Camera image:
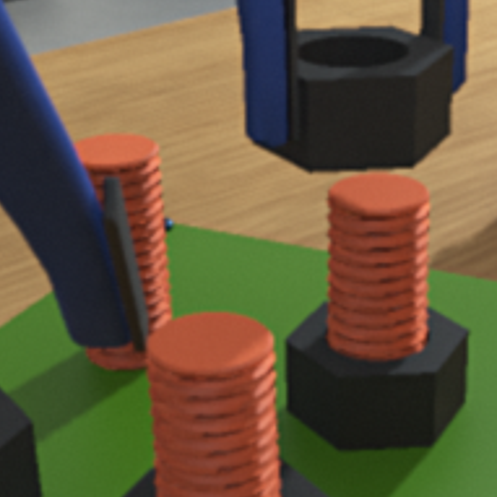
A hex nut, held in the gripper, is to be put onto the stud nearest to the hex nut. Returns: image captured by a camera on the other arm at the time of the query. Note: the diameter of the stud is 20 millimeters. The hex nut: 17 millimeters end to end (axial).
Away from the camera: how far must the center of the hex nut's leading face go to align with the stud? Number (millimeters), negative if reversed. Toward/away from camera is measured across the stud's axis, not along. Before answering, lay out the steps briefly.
Leading end at (352, 140), stud at (378, 190)
Gap along the axis ≈ 9.5 mm
Pushed straight on, it lands at (352, 188)
Its miss has a component of 2.2 px away from the camera
Scale that way ≈ 1.99 px/mm
Offset = 2.2 / 1.99 = 1.1 mm
=> -1.1
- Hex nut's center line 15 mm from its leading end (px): (351, 61)
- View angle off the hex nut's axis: 70°
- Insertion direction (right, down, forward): [0.03, 0.88, 0.47]
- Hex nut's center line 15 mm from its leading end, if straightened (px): (351, 61)
